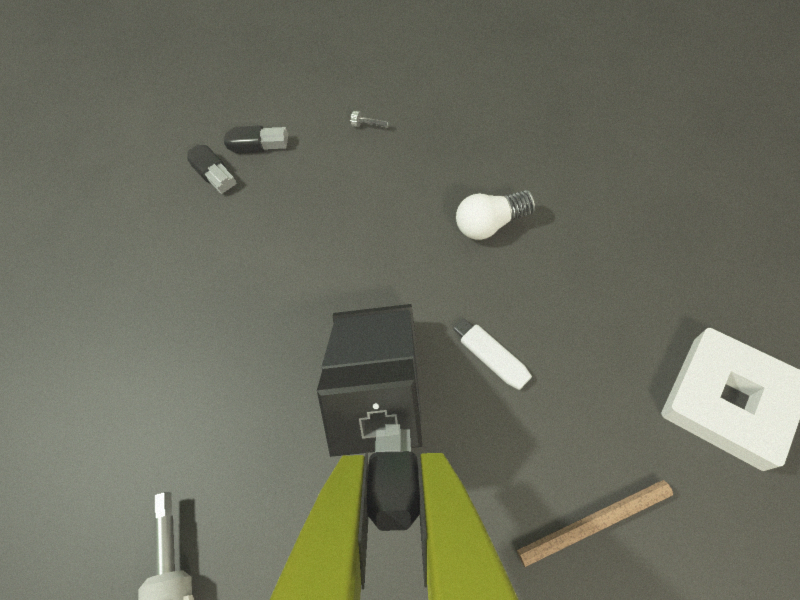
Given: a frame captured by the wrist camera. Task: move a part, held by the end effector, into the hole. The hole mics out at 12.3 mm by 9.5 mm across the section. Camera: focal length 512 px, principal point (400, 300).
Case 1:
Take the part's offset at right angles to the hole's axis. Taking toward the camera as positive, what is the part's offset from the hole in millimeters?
1 mm
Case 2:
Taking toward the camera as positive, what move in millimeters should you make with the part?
-1 mm
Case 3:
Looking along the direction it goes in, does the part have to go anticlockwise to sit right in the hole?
Yes
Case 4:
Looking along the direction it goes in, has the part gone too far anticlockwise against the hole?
No
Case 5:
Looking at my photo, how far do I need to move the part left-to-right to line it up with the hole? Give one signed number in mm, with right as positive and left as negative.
-5 mm
